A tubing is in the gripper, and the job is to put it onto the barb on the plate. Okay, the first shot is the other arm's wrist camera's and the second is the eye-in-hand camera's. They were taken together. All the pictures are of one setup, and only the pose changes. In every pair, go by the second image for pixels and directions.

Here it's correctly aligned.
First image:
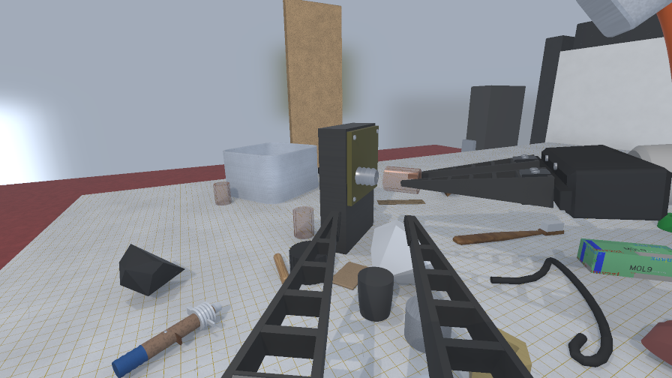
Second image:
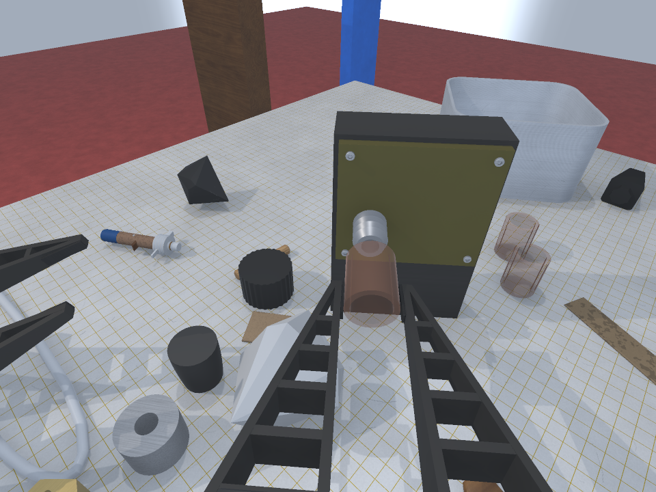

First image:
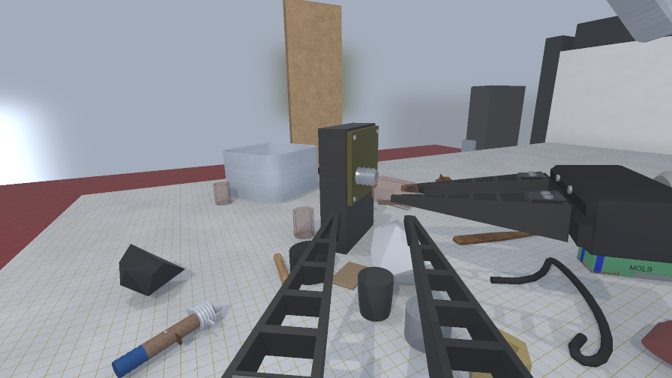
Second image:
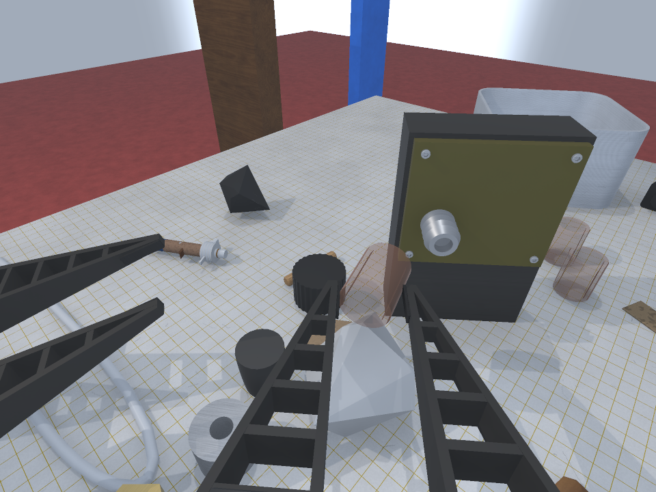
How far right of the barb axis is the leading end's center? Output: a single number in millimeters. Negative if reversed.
-27

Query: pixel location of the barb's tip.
(443, 245)

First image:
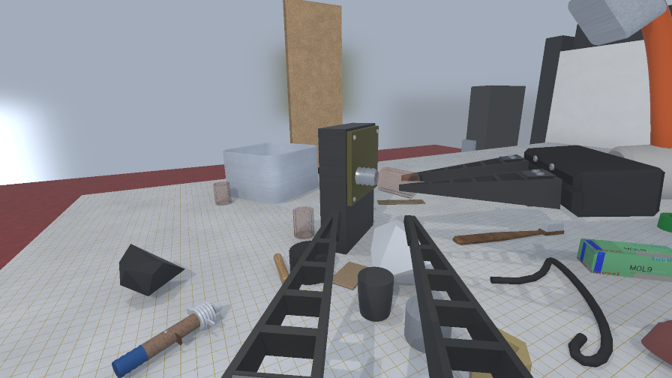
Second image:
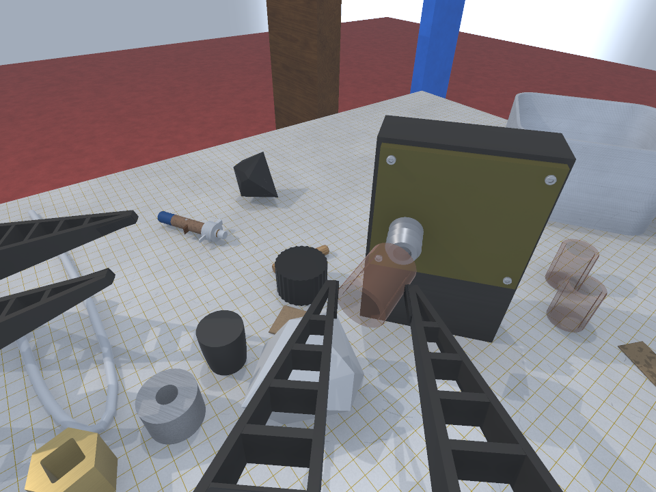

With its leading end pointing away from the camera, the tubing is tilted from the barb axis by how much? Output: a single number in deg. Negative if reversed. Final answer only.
-2

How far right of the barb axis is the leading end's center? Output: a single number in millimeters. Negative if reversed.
-3

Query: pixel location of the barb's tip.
(402, 253)
